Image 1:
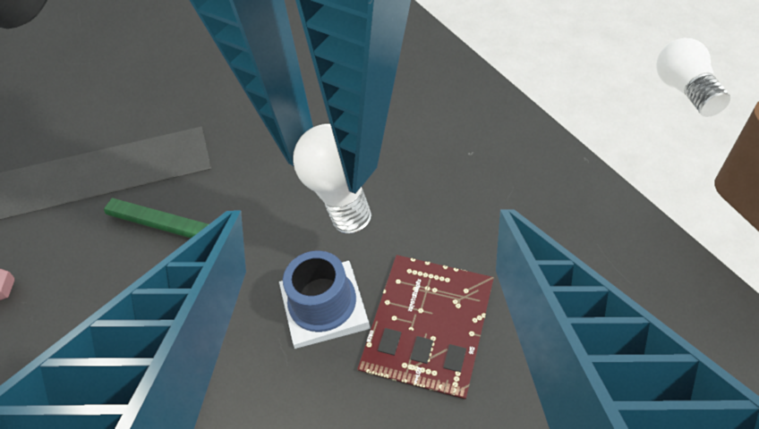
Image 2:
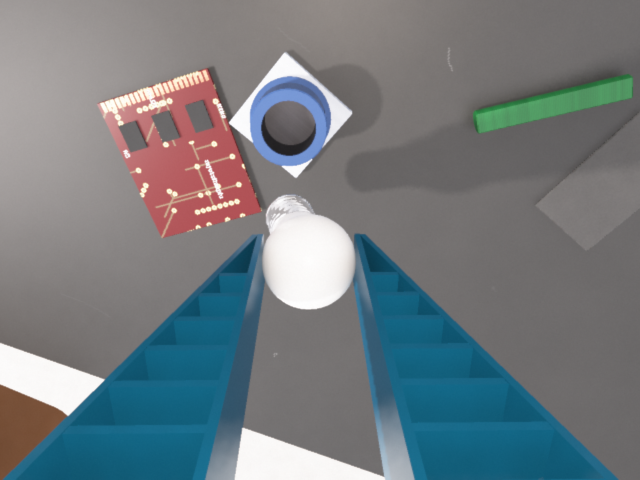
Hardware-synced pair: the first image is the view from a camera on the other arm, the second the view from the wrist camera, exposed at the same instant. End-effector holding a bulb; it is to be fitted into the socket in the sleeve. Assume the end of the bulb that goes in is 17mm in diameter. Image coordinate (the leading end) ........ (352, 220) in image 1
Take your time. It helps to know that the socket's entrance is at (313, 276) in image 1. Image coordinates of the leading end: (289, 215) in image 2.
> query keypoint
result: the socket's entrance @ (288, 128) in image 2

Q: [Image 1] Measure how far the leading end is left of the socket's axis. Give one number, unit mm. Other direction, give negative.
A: -22.4

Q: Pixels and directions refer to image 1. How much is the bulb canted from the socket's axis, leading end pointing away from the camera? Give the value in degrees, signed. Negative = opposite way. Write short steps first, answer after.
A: If it were straight, the bulb would be seen about 37° from end-on
It's seen about 47° from end-on
Its back end leans 47 - 37 = 10° away from the camera, so its leading end points toward the camera
=> -10

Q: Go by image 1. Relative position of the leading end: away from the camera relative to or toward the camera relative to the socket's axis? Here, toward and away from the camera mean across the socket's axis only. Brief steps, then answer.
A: Leading end at (352, 220), socket at (313, 276)
Gap along the axis ≈ 4.3 mm
Pushed straight in, it lands at (354, 225)
Its miss has a component of 37.3 px away from the camera
Scale that way ≈ 1.93 px/mm
Offset = 37.3 / 1.93 = 19.3 mm
=> Away

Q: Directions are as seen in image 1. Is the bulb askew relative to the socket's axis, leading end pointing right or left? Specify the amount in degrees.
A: Right, 6°
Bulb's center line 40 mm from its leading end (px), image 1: (324, 149)
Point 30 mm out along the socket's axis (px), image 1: (299, 235)
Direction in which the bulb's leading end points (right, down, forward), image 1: [0.25, 0.69, 0.68]
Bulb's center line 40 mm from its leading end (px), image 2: (312, 269)
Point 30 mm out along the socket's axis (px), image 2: (284, 149)
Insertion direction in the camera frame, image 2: [-0.01, -0.39, 0.92]
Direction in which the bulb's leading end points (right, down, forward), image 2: [-0.21, -0.42, 0.88]
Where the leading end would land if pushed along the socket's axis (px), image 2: (289, 211)

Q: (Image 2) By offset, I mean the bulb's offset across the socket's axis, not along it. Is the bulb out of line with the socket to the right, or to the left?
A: right

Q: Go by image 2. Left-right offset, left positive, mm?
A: -3.9 mm

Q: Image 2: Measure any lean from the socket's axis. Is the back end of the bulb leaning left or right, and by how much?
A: Right, 12°

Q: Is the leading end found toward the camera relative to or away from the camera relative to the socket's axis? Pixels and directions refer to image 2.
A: Away

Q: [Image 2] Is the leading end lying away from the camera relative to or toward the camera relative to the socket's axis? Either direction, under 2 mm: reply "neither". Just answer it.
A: Away
